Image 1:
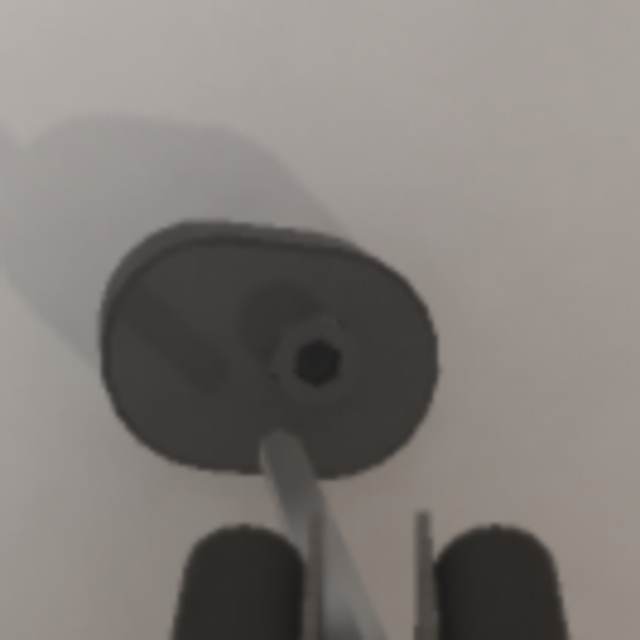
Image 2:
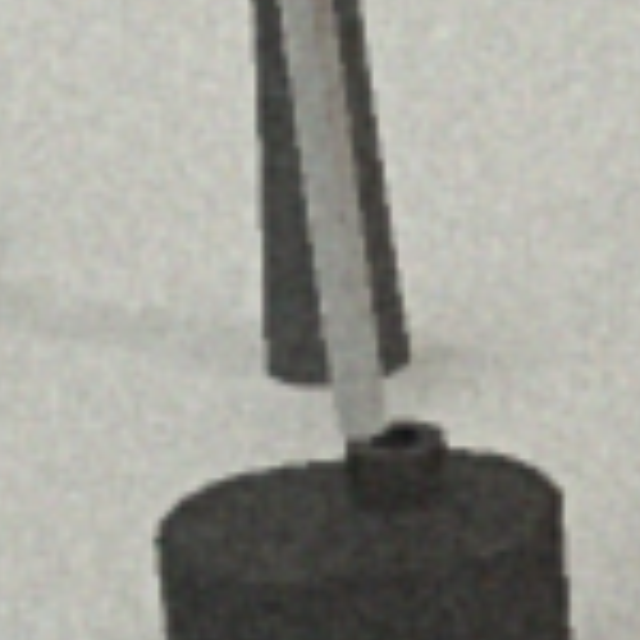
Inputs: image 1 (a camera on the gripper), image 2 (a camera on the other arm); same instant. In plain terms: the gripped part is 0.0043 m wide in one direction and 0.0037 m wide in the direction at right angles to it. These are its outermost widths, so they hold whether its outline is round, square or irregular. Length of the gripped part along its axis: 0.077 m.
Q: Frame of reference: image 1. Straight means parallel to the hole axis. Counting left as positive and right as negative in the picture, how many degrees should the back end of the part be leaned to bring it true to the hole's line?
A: -2°

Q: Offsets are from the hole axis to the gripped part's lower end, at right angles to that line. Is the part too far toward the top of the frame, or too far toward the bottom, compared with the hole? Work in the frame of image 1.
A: Too far toward the bottom

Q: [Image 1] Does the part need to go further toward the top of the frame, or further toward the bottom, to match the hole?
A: Further toward the top

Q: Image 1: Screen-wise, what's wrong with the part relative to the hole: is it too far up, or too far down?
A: It's too far down on the screen.

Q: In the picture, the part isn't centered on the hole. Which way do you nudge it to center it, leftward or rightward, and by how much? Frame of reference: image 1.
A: Rightward, 4.3 mm
